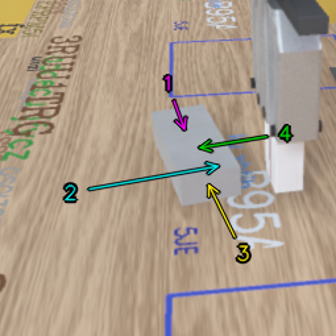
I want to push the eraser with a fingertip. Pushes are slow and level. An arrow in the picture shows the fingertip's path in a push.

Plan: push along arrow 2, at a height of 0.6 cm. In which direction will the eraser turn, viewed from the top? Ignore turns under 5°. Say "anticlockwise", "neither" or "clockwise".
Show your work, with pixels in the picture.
The push goes from (89, 189) to (217, 166).
In the picture, it goes mostly right.
The center of mass is at (193, 151).
The push's line passes below the center of mass.
Pushing right, below the center of mass, turns it counterclockwise.
Answer: anticlockwise
